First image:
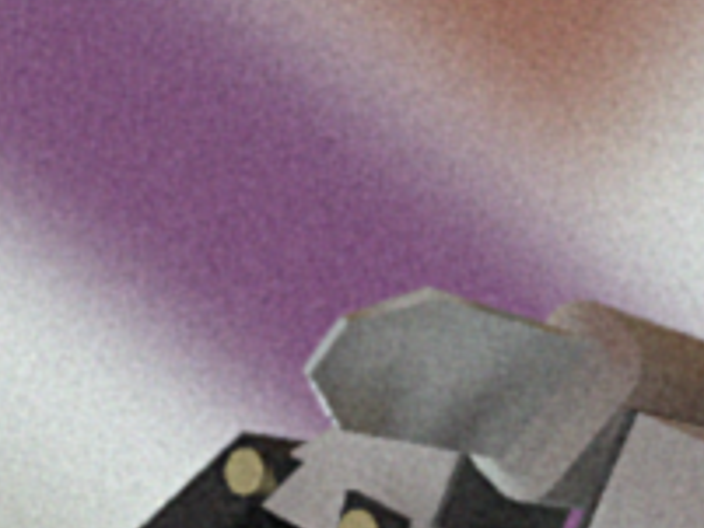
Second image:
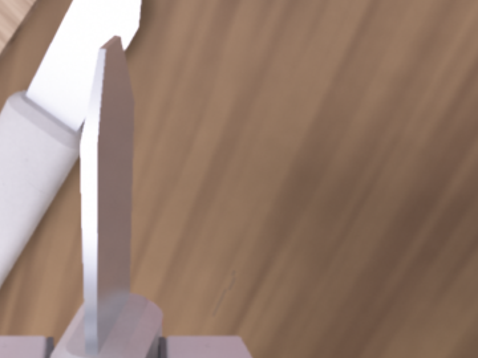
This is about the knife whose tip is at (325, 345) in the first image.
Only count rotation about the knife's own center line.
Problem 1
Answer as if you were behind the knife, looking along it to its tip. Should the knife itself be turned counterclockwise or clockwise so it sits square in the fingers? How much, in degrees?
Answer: clockwise, 18 degrees

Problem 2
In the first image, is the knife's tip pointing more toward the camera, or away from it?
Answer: toward

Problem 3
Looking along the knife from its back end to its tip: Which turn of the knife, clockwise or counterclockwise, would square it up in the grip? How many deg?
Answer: clockwise, 18 degrees
